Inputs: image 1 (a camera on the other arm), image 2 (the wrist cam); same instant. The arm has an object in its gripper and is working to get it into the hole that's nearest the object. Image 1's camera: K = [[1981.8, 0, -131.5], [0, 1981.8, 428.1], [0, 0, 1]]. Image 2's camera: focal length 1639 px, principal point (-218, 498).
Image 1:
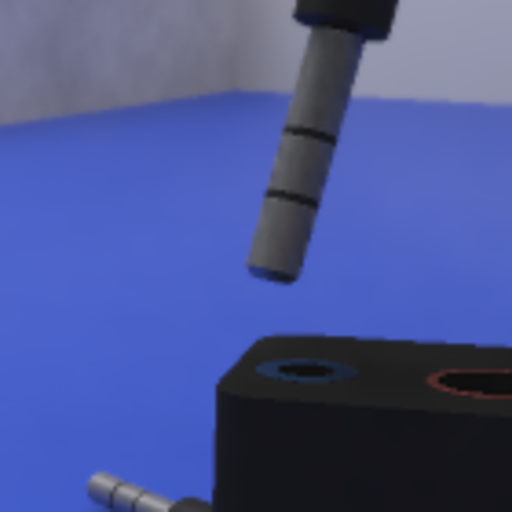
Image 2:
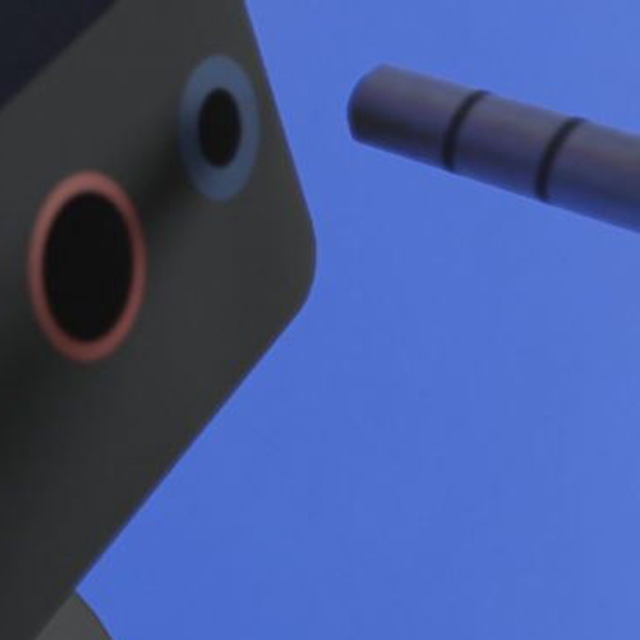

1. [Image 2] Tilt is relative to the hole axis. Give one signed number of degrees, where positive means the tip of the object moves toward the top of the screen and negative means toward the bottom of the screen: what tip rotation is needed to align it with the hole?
-19.6
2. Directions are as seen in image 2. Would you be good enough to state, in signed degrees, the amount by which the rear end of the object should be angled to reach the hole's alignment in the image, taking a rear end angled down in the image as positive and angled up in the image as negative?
-19.6°
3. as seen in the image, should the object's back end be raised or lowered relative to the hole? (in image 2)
it should be raised.
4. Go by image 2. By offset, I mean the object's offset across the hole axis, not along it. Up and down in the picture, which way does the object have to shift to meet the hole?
Down
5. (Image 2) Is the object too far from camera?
Yes
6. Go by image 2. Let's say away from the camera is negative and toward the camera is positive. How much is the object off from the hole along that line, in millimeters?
-4.7 mm
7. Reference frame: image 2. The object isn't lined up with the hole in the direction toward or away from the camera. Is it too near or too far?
Too far
